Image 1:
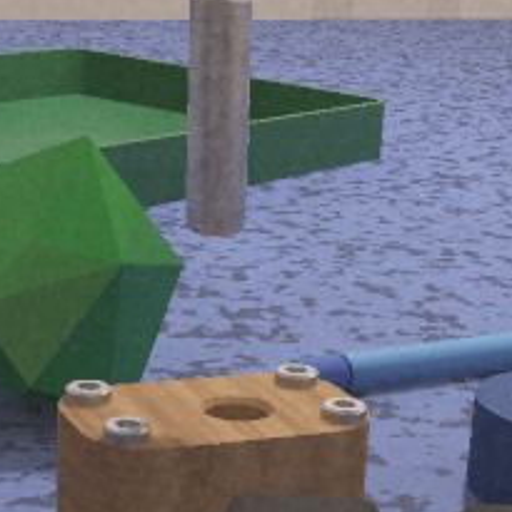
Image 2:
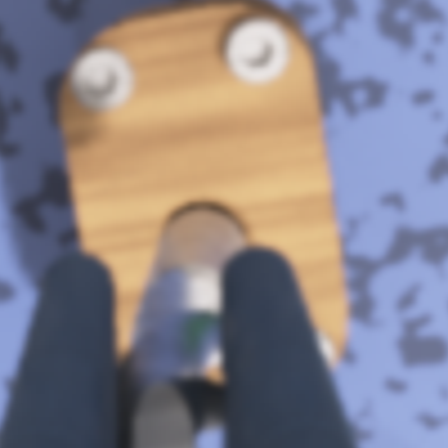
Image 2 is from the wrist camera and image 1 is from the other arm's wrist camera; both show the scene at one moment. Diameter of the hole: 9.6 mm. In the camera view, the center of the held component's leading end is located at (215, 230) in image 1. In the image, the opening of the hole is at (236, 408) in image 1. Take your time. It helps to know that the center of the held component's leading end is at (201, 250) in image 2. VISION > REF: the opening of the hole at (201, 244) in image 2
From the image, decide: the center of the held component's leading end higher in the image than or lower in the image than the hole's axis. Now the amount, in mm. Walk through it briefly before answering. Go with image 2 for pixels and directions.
Leading end at (201, 250), hole at (201, 244)
Gap along the axis ≈ 27.0 mm
Pushed straight in, it lands at (214, 206)
Its miss has a component of 38.4 px toward the top of the picture
Scale that way ≈ 8.86 px/mm
Offset = 38.4 / 8.86 = 4.3 mm
Final answer: 4.3 mm higher

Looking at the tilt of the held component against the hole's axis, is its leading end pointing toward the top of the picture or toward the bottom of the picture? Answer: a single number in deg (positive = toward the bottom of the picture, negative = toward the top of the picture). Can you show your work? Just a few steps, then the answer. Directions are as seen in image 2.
Leading end at (201, 250)
50 mm back along its center line: (180, 361)
If it were straight, that would be at (166, 374)
The difference has a component of 12.8 px toward the top of the picture
At about 13.07 px/mm, that's 12.8 / 13.07 = 1.0 mm
Its back end leans asin(1.0 / 50) = 1° that way, so its leading end points toward the bottom of the picture
Final answer: 1

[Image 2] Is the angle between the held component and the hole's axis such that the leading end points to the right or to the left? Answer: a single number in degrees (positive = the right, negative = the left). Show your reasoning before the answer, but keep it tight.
Leading end at (201, 250)
50 mm back along its center line: (180, 361)
If it were straight, that would be at (166, 374)
The difference has a component of 14.0 px to the right
At about 13.56 px/mm, that's 14.0 / 13.56 = 1.0 mm
Its back end leans asin(1.0 / 50) = 1° that way, so its leading end points to the left
Final answer: -1

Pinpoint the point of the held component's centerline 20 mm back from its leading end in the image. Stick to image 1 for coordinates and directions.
(218, 91)

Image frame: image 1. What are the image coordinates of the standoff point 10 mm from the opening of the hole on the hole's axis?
(240, 344)

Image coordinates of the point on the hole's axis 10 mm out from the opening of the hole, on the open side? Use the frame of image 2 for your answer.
(196, 261)

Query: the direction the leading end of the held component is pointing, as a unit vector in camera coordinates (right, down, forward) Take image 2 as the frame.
[0.17, -0.26, 0.95]

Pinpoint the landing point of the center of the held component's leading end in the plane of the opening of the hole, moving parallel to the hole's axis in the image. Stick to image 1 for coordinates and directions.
(206, 405)
